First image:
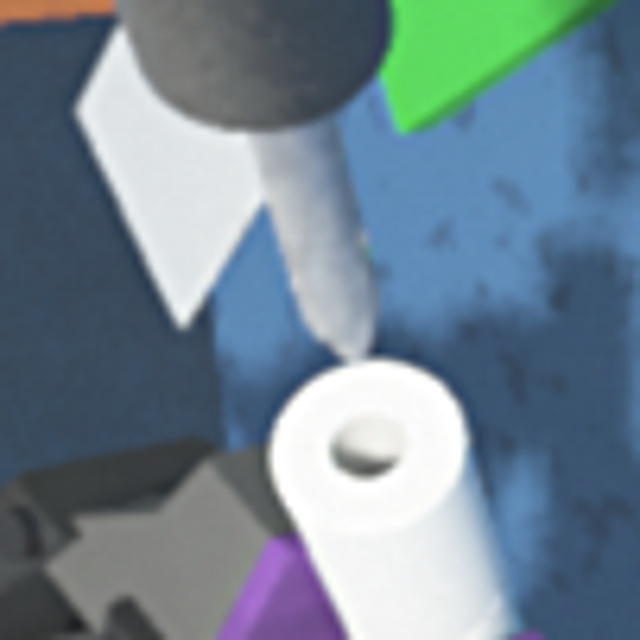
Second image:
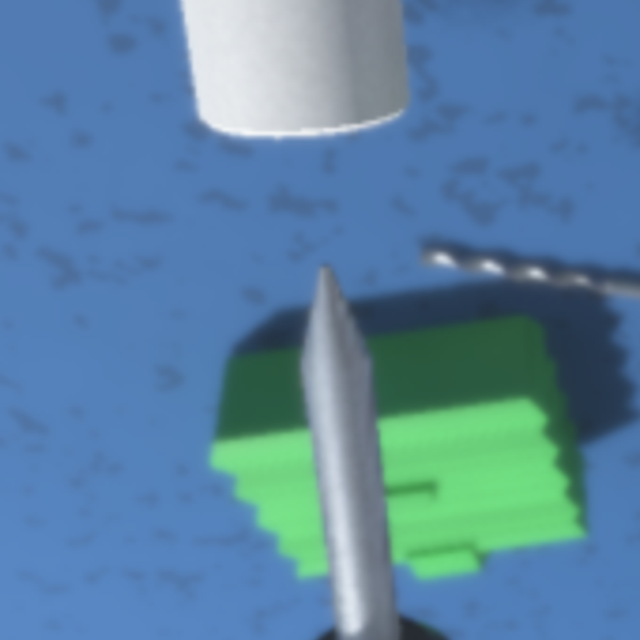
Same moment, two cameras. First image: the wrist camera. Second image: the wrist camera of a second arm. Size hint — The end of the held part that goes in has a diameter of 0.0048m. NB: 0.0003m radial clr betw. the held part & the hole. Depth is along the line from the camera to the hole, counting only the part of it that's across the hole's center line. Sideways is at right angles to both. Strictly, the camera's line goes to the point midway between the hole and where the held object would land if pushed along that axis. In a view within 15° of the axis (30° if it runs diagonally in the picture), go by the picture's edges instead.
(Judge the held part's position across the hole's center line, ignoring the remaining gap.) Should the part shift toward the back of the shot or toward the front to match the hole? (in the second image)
Toward the front

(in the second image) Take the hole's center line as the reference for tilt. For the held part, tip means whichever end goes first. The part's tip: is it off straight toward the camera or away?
Toward, by 2°.

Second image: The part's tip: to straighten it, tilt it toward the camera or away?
Away, by 2°.

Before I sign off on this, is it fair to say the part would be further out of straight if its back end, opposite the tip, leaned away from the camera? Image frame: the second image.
Yes
